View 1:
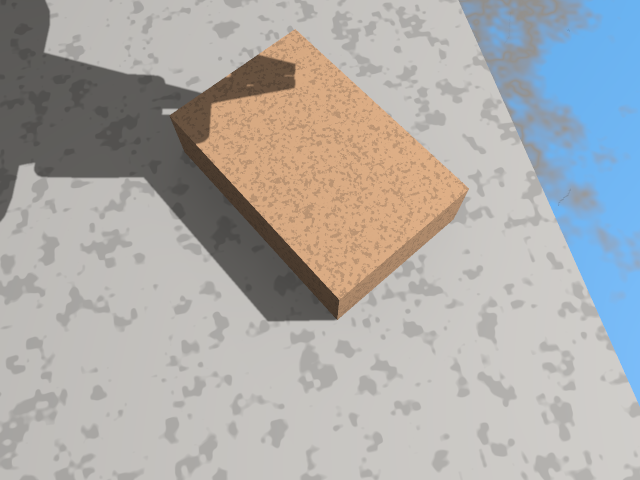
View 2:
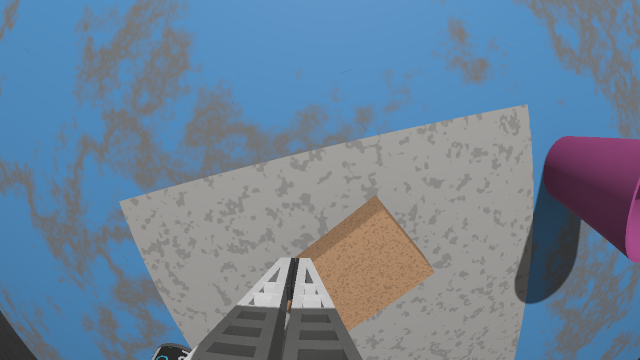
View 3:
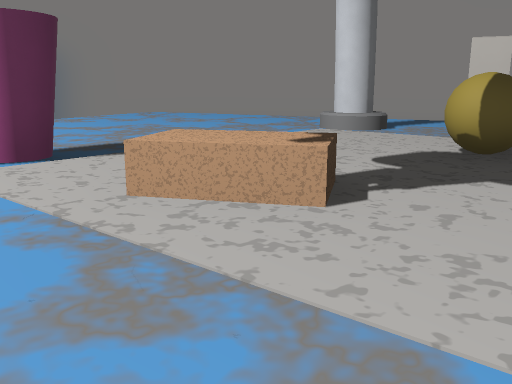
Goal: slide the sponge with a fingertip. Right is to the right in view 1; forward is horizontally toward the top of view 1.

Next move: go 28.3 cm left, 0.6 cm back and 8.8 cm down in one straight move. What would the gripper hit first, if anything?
The ball
